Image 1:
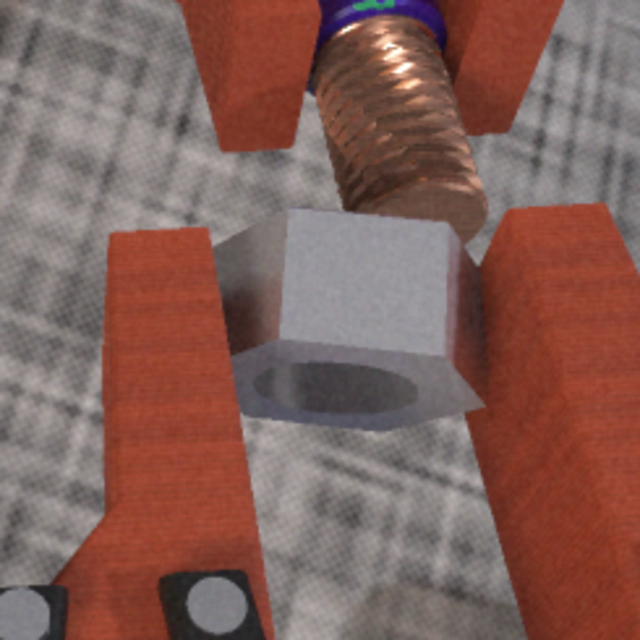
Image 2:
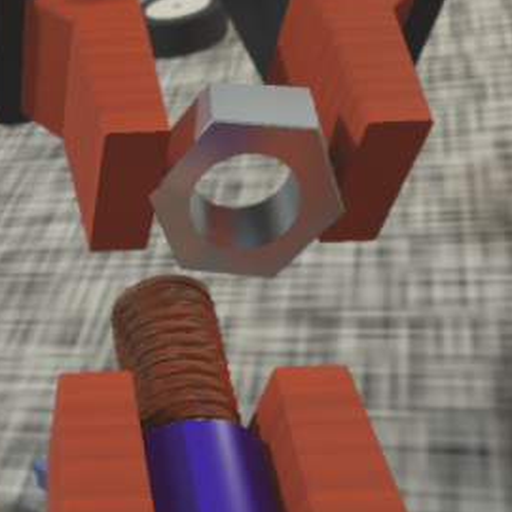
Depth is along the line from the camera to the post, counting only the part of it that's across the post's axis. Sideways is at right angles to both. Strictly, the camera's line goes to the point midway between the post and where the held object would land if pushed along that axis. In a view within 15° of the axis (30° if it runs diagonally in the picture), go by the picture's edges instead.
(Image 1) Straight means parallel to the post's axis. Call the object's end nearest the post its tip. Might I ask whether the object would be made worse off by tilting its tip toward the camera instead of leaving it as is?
Yes
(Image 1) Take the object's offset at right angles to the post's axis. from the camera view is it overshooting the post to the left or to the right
to the left
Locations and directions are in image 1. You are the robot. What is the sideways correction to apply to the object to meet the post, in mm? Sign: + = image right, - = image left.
+8.8 mm
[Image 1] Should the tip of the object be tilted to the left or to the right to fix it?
The tip should be tilted to the left.
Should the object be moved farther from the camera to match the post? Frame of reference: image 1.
Yes
